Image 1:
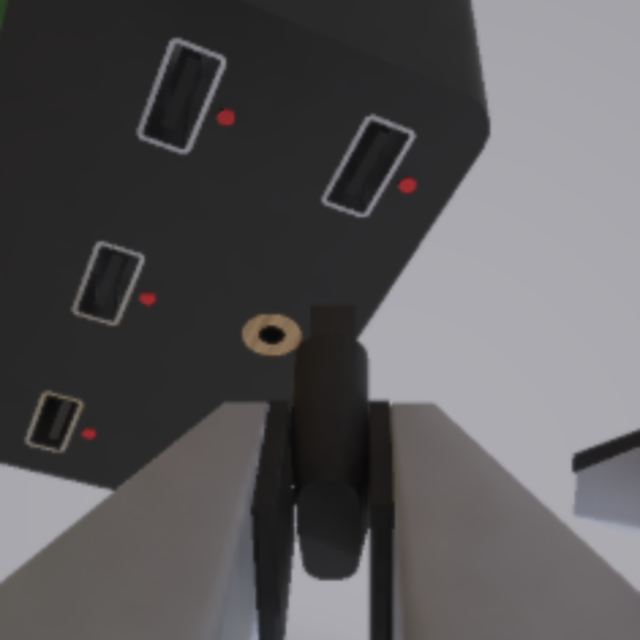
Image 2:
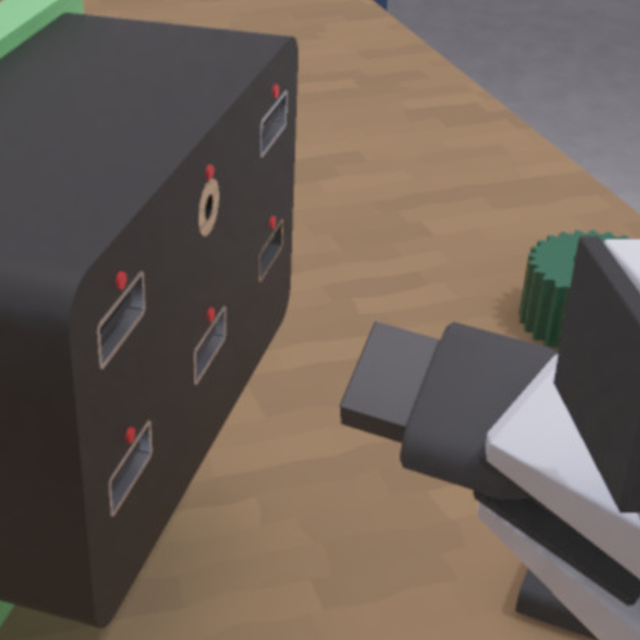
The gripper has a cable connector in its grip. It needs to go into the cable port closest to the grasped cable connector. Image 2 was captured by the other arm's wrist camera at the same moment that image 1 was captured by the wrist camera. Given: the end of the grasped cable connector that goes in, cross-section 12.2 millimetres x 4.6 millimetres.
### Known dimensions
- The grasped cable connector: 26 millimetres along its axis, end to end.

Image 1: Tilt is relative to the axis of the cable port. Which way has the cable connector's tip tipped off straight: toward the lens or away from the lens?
Away from the lens, by 6°.

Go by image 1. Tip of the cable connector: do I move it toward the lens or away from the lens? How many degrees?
Toward the lens, 6°

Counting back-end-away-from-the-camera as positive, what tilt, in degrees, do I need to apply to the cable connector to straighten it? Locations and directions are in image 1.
6 degrees

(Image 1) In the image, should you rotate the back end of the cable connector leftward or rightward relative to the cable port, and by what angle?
Rightward, 2°

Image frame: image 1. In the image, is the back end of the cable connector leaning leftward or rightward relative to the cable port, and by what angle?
Leftward, 2°

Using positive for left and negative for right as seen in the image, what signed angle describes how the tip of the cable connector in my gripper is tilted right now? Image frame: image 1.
-2°

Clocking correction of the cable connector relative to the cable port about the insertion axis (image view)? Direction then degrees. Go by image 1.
CW 25 deg

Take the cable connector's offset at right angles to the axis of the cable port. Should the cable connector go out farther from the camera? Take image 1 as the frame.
No

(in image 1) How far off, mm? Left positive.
4.4 mm
